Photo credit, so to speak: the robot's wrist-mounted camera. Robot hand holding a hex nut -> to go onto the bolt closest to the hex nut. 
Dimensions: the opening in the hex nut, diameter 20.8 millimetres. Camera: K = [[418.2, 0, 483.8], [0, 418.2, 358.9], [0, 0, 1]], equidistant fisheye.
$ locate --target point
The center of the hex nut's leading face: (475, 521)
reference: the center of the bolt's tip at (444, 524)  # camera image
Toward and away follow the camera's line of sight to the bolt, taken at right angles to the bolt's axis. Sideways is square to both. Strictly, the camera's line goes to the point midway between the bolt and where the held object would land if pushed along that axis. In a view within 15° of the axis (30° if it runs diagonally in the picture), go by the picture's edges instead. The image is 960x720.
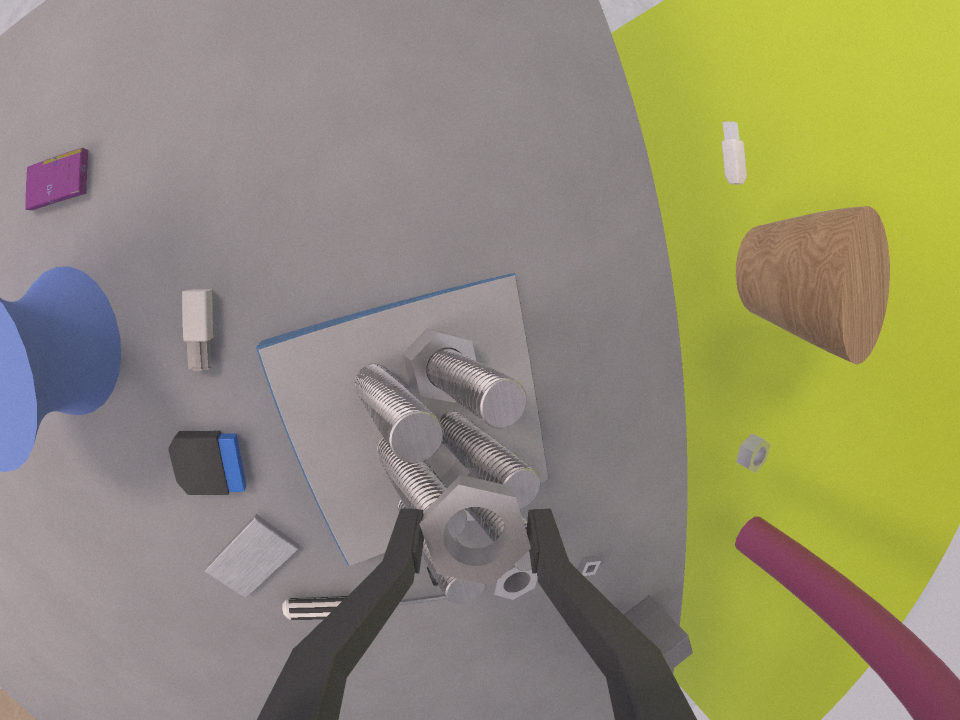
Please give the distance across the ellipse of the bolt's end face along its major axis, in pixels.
47
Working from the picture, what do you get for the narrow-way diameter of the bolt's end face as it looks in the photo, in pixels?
36
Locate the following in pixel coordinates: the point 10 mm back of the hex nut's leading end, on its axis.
(475, 530)
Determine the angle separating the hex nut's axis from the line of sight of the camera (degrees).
17
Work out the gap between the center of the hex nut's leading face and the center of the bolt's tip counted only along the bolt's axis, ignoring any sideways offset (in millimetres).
11
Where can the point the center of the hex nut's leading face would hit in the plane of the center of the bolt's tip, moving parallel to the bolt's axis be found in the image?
(462, 506)
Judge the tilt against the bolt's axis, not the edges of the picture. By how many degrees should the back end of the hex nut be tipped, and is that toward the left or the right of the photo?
12°, toward the right.
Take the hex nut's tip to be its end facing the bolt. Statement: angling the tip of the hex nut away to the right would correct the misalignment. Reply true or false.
false
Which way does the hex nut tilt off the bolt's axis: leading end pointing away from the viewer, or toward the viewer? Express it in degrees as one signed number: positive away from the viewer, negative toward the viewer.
28
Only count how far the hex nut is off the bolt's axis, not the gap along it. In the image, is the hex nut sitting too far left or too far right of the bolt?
Right
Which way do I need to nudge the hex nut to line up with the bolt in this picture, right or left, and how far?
Left, 10 mm
